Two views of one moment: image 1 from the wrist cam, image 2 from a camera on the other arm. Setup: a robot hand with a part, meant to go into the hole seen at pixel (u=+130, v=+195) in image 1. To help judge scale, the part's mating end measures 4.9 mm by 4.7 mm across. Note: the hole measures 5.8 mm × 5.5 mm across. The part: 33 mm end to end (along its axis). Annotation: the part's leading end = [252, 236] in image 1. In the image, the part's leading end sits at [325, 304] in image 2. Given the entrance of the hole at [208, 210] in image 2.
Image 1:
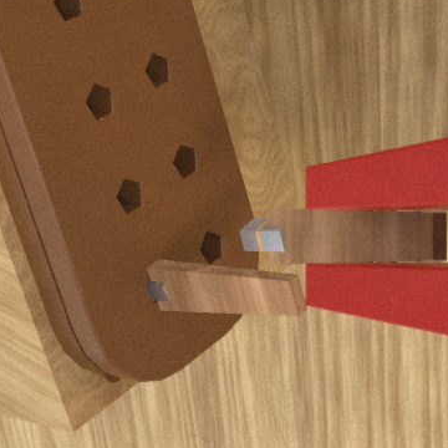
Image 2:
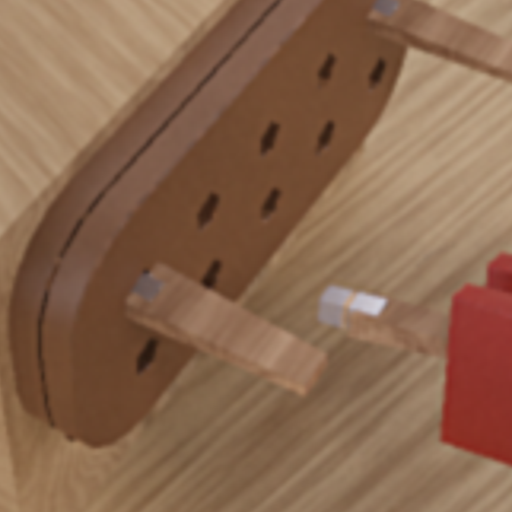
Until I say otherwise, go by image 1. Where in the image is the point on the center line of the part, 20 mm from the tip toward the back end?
[357, 236]
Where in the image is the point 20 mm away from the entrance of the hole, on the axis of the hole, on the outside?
[228, 193]
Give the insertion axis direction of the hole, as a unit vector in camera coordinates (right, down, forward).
[-0.60, -0.02, 0.80]
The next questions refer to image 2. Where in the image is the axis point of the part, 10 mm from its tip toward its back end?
[394, 322]
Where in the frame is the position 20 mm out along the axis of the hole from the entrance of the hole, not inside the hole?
[331, 268]
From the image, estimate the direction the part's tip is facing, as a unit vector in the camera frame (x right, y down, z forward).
[-0.90, -0.15, 0.41]
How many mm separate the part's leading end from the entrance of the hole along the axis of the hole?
22.8 mm
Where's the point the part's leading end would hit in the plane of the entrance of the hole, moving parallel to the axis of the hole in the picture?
[182, 236]
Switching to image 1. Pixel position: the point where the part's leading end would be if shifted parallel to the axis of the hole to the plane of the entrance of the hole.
[138, 233]
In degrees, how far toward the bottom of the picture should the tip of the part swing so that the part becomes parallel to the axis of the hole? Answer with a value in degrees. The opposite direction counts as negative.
-1
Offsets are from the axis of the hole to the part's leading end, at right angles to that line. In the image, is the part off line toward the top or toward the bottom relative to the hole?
Toward the bottom
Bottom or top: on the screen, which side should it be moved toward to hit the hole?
top
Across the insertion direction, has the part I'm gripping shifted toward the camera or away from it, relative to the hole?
It has shifted away from the camera.
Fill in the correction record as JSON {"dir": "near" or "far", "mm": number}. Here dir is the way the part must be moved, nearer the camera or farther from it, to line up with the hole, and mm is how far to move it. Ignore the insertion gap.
{"dir": "near", "mm": 1.8}
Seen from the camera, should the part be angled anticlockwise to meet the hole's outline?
Yes
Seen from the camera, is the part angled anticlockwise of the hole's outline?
No
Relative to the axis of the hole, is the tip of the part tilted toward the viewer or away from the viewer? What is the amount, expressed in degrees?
10° away
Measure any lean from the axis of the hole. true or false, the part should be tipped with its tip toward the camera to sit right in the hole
true
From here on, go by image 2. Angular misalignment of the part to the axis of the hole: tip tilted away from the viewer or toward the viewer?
away
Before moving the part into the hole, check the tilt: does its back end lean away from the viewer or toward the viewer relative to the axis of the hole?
toward
